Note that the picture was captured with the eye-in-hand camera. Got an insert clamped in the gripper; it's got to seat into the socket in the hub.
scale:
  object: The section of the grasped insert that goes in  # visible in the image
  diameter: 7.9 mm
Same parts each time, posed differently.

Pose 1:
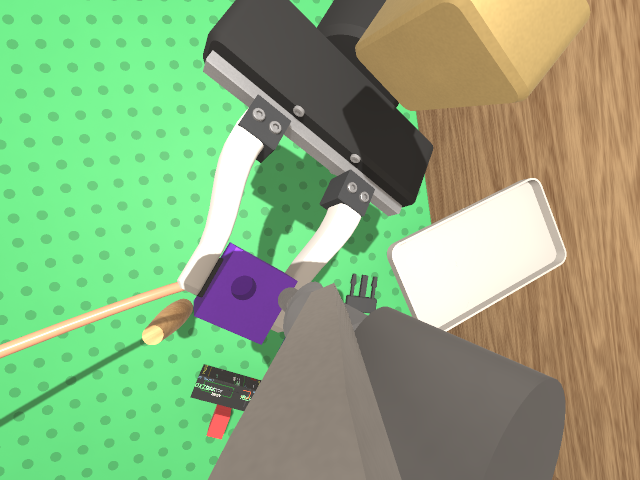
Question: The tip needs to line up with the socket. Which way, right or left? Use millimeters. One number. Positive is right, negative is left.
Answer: -12.1
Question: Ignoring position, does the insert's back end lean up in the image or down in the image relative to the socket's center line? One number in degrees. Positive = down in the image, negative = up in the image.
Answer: -2
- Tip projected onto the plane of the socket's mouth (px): [277, 288]
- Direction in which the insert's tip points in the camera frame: [-0.38, -0.05, 0.92]

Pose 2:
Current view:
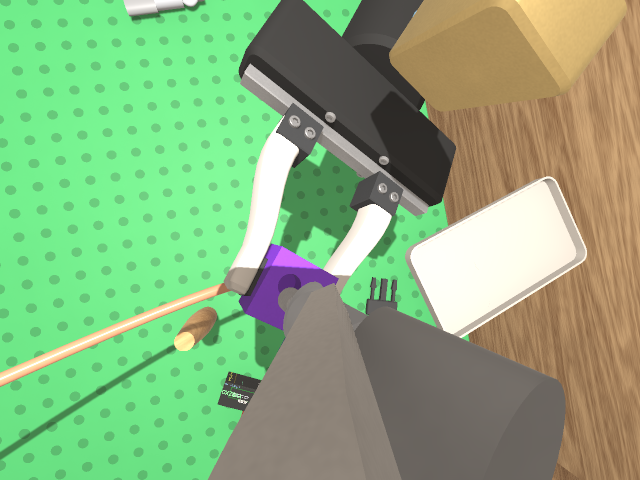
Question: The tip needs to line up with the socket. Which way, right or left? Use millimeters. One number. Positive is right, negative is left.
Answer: 3.7
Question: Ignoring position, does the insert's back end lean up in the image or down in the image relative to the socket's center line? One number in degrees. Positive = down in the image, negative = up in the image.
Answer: 0
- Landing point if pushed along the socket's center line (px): [279, 291]
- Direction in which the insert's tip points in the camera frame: [-0.38, -0.05, 0.92]

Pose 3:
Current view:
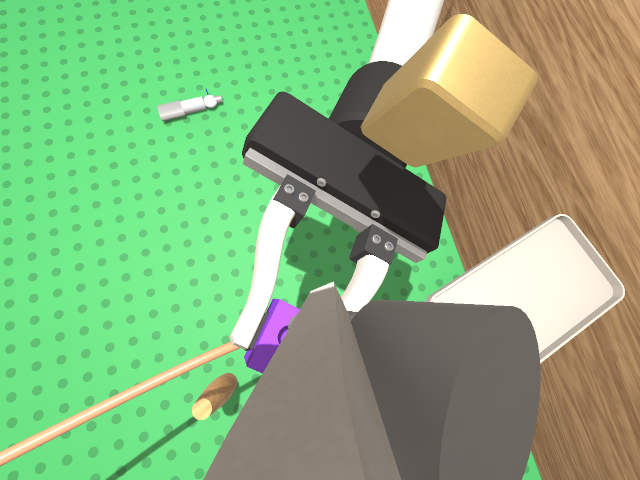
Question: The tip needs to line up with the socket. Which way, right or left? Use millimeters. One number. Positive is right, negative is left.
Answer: 0.5
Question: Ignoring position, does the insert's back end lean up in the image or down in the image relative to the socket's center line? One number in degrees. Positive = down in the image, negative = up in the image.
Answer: 0
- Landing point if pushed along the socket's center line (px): [287, 321]
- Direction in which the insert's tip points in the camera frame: [-0.31, 0.16, 0.94]

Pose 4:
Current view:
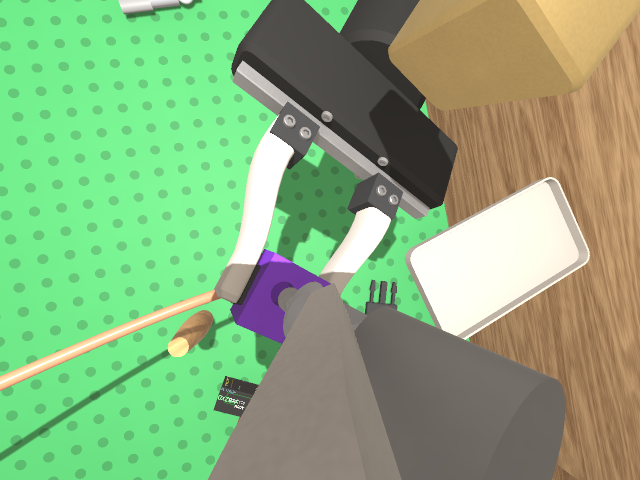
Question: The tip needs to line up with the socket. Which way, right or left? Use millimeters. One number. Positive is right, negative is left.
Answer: 0.0
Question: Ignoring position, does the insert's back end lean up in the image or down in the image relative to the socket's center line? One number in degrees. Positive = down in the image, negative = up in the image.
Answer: 0
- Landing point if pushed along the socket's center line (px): [283, 294]
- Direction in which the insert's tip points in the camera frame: [-0.38, -0.05, 0.92]

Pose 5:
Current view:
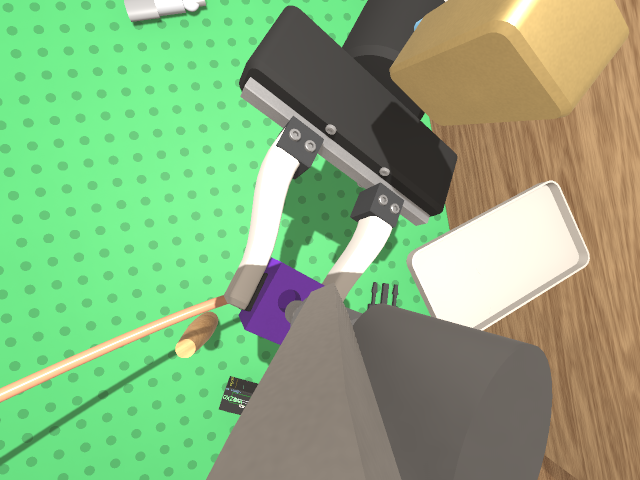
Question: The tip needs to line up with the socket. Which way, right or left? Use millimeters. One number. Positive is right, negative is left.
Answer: 1.2
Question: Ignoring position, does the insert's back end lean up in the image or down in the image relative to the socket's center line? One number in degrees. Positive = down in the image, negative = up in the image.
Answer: -6
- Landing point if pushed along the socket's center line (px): [286, 302]
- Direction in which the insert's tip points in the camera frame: [-0.33, 0.05, 0.94]

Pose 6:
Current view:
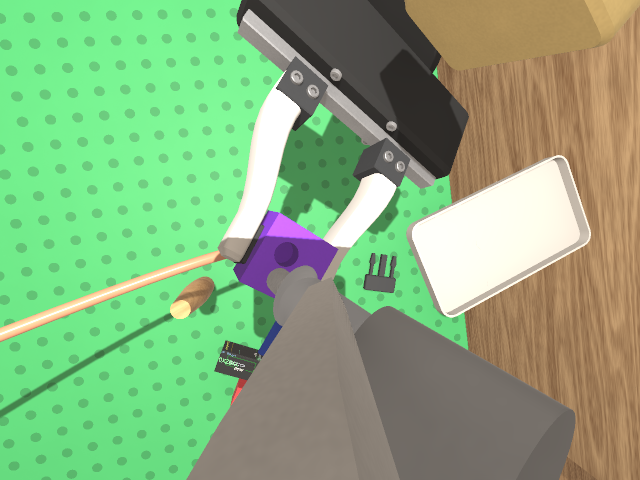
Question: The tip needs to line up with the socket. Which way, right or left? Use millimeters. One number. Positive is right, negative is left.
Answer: 5.5
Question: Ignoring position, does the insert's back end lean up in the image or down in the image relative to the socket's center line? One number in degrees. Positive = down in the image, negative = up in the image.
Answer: 3
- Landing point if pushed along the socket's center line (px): [271, 272]
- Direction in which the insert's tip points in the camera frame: [-0.45, -0.18, 0.87]

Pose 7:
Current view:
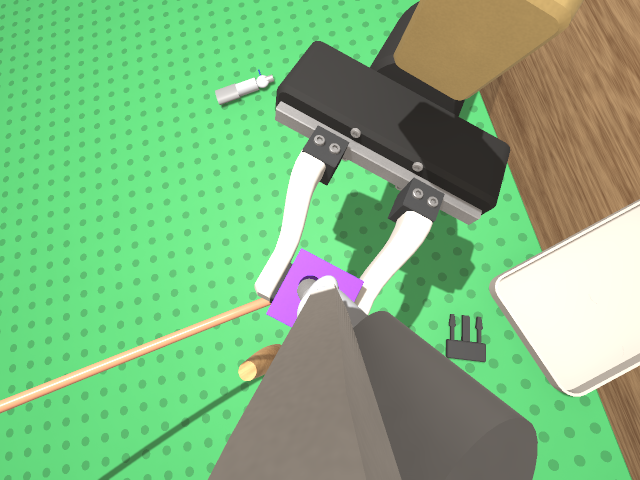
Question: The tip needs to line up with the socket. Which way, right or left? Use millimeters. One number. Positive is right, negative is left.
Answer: 1.2
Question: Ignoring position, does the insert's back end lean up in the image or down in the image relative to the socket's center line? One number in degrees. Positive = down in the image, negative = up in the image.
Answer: 14
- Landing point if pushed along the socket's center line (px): [307, 289]
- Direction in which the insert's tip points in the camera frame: [-0.23, -0.12, 0.97]
